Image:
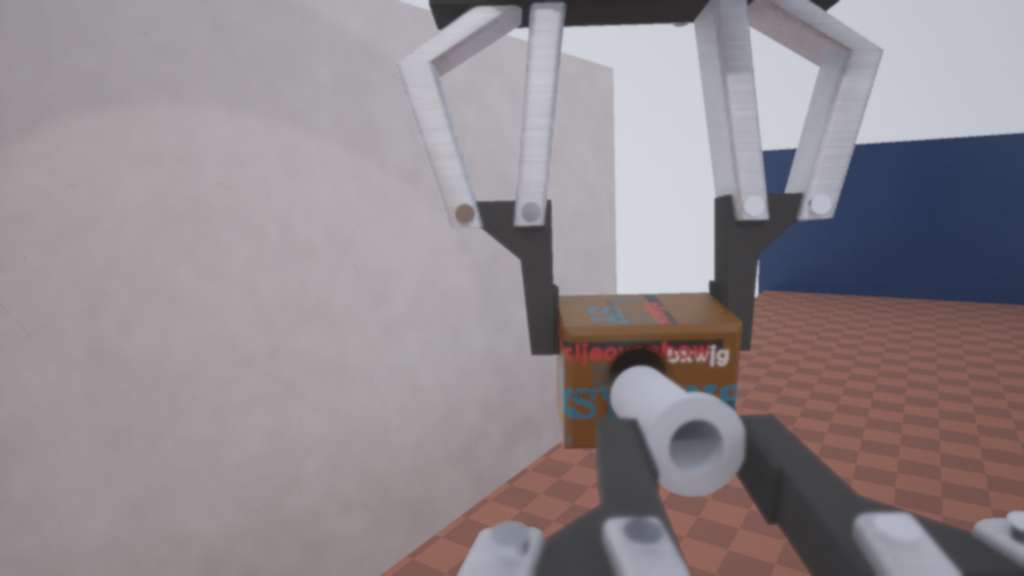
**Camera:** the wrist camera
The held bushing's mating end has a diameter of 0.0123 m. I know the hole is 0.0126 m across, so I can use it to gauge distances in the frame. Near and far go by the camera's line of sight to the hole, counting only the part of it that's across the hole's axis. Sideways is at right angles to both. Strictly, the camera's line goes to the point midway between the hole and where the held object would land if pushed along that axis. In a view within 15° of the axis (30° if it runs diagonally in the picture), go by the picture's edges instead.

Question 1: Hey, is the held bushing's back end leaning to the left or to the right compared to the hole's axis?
Right
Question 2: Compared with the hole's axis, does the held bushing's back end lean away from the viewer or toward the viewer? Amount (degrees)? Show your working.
Tip at (639, 395)
20 mm back along its center line: (676, 429)
If it were straight, that would be at (663, 446)
The difference has a component of 9.2 px toward the viewer
At about 5.16 px/mm, that's 9.2 / 5.16 = 1.8 mm
Its back end leans asin(1.8 / 20) = 5° that way, so its tip points away from the viewer
Final answer: Toward, 5°
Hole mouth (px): (639, 377)
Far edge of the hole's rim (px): (650, 401)
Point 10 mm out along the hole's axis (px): (649, 398)
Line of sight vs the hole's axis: 27°
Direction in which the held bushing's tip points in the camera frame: [-0.10, -0.11, 0.99]
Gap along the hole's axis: 6.5 mm
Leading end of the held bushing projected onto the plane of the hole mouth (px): (633, 382)
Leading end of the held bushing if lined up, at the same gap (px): (645, 390)
